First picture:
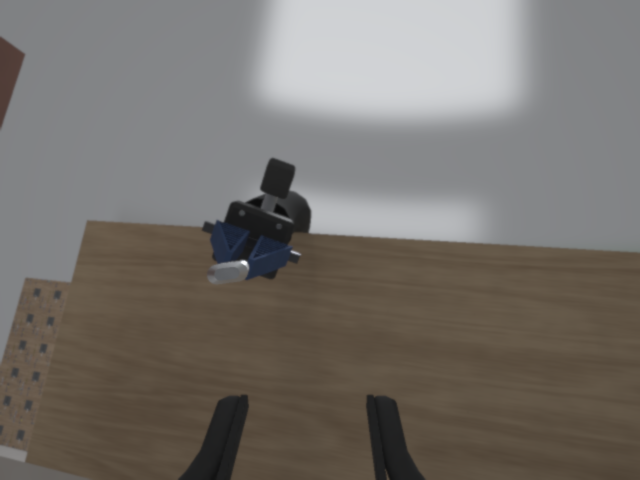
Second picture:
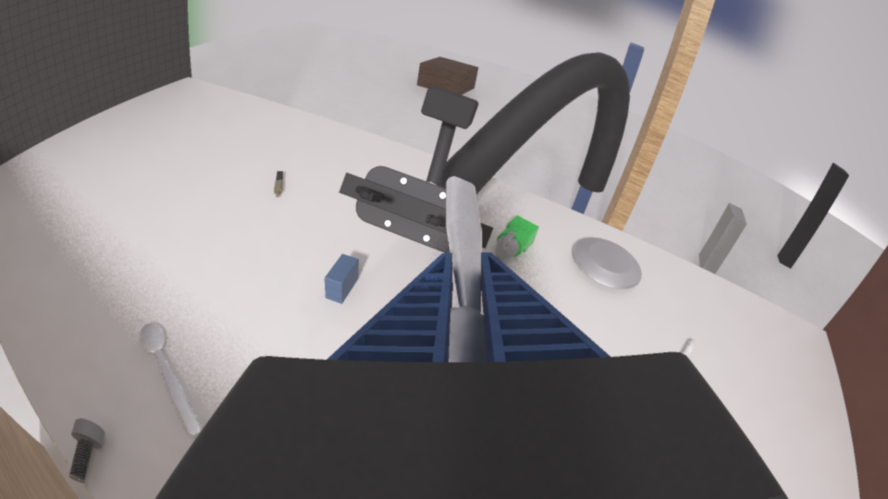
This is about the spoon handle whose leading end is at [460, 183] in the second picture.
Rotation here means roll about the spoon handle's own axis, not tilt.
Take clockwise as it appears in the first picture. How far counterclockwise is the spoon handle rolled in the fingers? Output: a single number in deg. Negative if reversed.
26.4
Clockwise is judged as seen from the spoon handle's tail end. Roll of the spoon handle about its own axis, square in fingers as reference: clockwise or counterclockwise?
clockwise
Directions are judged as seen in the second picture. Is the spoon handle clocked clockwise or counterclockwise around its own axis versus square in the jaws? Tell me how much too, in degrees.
clockwise, 26.4 deg
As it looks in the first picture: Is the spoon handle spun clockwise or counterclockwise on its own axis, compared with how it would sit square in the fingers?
counterclockwise
